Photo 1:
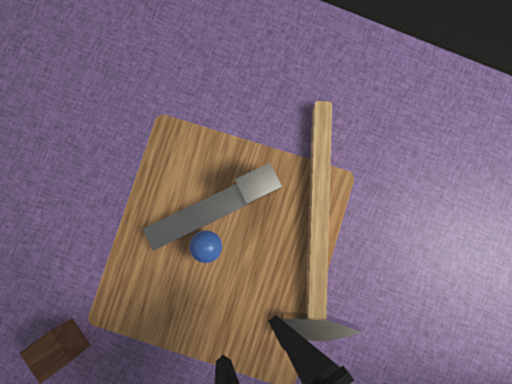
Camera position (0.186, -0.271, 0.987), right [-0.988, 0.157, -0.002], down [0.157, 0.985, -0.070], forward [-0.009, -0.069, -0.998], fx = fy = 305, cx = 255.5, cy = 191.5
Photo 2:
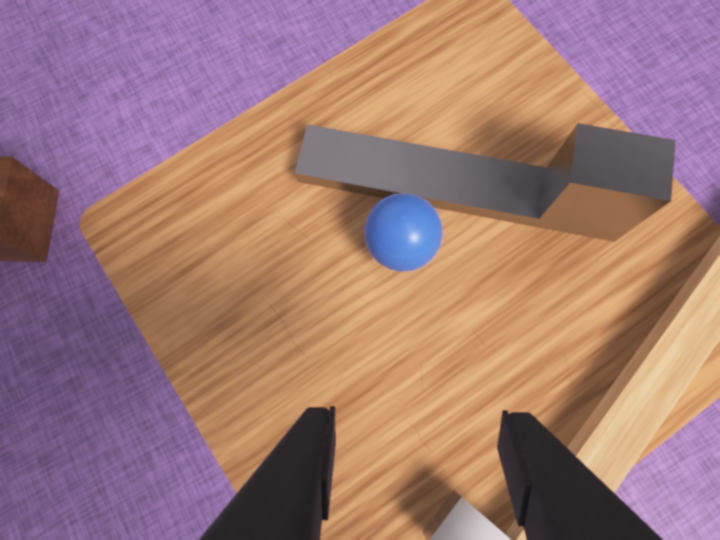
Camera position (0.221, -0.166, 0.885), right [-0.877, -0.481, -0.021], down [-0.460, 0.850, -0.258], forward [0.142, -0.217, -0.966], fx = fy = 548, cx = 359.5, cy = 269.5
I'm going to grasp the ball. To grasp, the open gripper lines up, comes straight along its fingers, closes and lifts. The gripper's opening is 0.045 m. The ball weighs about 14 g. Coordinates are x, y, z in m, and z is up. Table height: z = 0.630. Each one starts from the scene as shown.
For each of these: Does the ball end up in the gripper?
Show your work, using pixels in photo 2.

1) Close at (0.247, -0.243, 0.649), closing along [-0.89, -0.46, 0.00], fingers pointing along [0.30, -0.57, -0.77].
Open fingertips: (352, 230) and (451, 232)
Their height above the table: 0.019 m
Way in: clear.
The fingers overlap it by 0.017 m from their tips.
Width at the pads: 0.034 m
Once gripped, the pads press on it about 10° from head-on.
Weight: about 14 g
Center of mass: (403, 232)
The pads can hold that.
Answer: Yes.

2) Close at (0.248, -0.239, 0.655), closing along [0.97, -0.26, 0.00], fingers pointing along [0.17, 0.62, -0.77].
Open fingertips: (360, 201) and (435, 268)
Their height above the table: 0.025 m
Way in: clear.
The fingers overlap it by 0.015 m from their tips.
Width at the pads: 0.034 m
Once gripped, the pads press on it about 15° from head-on.
Weight: about 14 g
Center of mass: (403, 232)
The pads can hold that.
Answer: Yes.

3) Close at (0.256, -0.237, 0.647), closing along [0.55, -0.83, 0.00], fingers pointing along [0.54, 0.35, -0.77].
Open fingertips: (373, 190) and (382, 283)
Their height above the table: 0.017 m
Way in: clear.
The fingers overlap it by 0.025 m from their tips.
Width at the pads: 0.034 m
Once gripped, the pads press on it head-on.
Weight: about 14 g
Center of mass: (403, 232)
The pads can hold that.
Answer: Yes.

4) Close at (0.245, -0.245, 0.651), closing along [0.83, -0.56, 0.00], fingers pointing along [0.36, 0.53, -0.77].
Open fingertips: (385, 188) and (434, 272)
Their height above the table: 0.021 m
Way in: clear.
The fingers overlap it by 0.014 m from their tips.
Width at the pads: 0.033 m
Once gripped, the pads press on it about 15° from head-on.
Weight: about 14 g
Center of mass: (403, 232)
The pads can hold that.
Answer: Yes.
